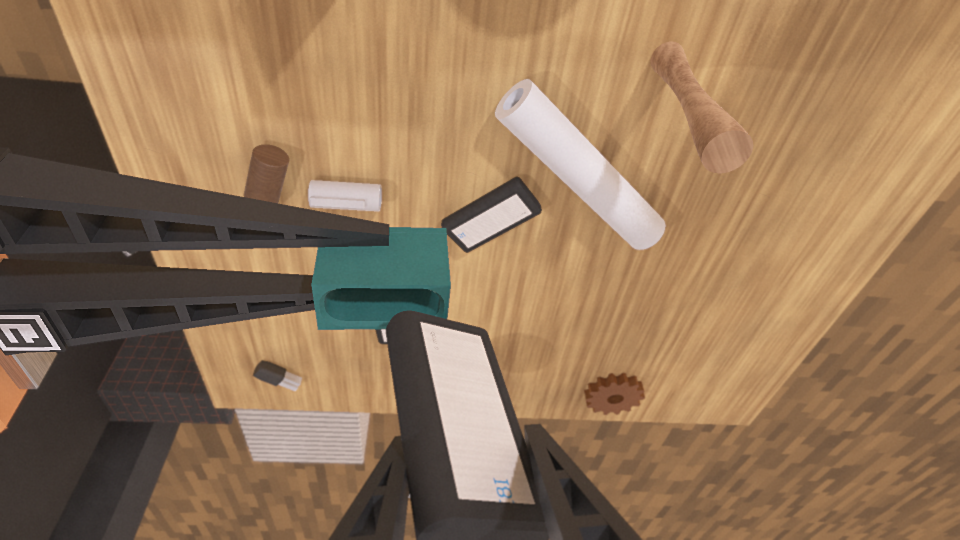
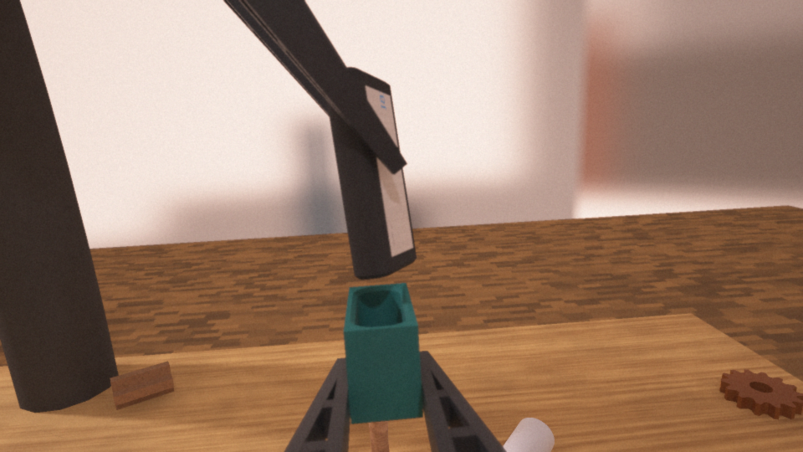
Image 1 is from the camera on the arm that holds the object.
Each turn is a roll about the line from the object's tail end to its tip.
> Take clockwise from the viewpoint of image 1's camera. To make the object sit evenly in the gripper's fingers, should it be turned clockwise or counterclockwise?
Counterclockwise
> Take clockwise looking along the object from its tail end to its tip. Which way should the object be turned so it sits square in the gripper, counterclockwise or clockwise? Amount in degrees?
Counterclockwise, 31.6°
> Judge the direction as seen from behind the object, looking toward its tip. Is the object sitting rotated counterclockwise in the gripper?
No
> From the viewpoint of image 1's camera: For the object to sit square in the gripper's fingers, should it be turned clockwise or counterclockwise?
Counterclockwise
